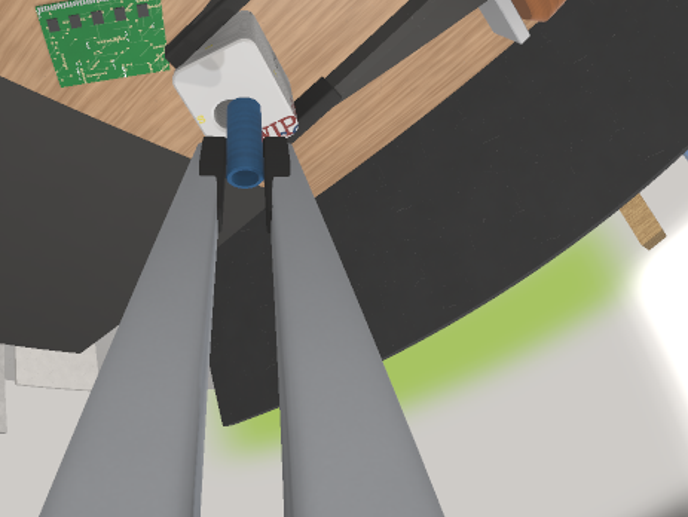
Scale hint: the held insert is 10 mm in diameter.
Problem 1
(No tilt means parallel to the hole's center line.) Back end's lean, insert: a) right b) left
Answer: a

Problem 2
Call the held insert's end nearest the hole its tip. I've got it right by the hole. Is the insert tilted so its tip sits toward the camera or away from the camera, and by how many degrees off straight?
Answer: Tip toward the camera, 21°

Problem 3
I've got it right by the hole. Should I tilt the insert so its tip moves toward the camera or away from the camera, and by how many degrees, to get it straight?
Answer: Tip away from the camera, 21°

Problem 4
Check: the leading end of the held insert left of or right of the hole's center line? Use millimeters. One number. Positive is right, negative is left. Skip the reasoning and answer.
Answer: 4.1

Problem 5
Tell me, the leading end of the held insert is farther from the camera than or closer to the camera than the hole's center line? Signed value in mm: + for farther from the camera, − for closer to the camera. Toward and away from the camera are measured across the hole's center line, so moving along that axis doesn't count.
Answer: -8.7

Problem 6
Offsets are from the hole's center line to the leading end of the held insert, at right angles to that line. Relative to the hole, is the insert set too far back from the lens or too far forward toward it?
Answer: Too far forward toward the lens, 8.7 mm.

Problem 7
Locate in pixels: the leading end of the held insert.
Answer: [243, 108]

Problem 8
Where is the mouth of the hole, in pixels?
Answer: [230, 116]

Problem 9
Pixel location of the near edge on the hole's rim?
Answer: [230, 100]

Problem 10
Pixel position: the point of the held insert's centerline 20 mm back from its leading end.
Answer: [244, 163]

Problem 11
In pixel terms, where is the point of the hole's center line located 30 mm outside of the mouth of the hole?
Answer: [226, 166]

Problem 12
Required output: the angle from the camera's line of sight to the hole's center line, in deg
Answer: 27 deg

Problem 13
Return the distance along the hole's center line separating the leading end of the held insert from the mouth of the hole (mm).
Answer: 12.4 mm

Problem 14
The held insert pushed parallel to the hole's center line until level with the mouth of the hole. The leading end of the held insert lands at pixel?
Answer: [244, 91]

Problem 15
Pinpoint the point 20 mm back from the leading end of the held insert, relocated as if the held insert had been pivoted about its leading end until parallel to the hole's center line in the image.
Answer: [243, 142]
